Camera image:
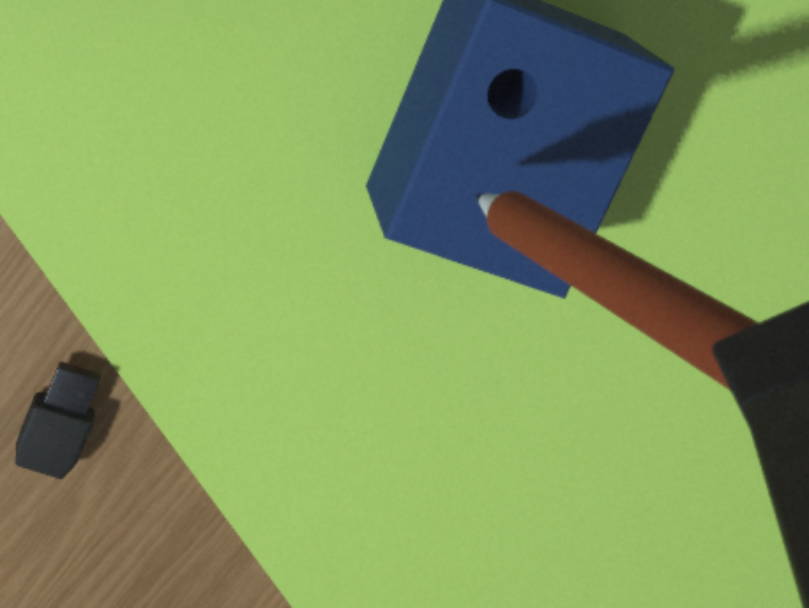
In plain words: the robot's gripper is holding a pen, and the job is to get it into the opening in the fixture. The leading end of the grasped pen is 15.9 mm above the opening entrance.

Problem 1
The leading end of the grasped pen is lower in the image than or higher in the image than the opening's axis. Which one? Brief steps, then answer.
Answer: Leading end at (478, 196), opening at (512, 94)
Gap along the axis ≈ 15.9 mm
Pushed straight in, it lands at (464, 174)
Its miss has a component of 78.8 px toward the bottom of the picture
Scale that way ≈ 4.04 px/mm
Offset = 78.8 / 4.04 = 19.5 mm
Answer: lower
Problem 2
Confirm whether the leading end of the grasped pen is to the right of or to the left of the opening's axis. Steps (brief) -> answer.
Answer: Leading end at (478, 196), opening at (512, 94)
Gap along the axis ≈ 15.9 mm
Pushed straight in, it lands at (464, 174)
Its miss has a component of 45.1 px to the left
Scale that way ≈ 4.12 px/mm
Offset = 45.1 / 4.12 = 10.9 mm
Answer: left
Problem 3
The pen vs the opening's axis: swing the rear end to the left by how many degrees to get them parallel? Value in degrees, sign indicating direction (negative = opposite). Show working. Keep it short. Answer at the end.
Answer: Leading end at (478, 196)
50 mm back along its center line: (571, 252)
If it were straight, that would be at (530, 281)
The difference has a component of 41.3 px to the right
At about 5.1 px/mm, that's 41.3 / 5.1 = 8.1 mm
Its rear end leans asin(8.1 / 50) = 9° that way, so its leading end points to the left
Answer: 9
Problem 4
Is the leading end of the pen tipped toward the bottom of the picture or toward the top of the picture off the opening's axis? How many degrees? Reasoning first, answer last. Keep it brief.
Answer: Leading end at (478, 196)
50 mm back along its center line: (571, 252)
If it were straight, that would be at (530, 281)
The difference has a component of 25.6 px toward the top of the picture
At about 4.83 px/mm, that's 25.6 / 4.83 = 5.3 mm
Its rear end leans asin(5.3 / 50) = 6° that way, so its leading end points toward the bottom of the picture
Answer: down, 6°
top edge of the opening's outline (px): (513, 68)
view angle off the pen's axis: 25°
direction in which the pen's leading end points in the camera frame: [-0.29, -0.24, 0.93]
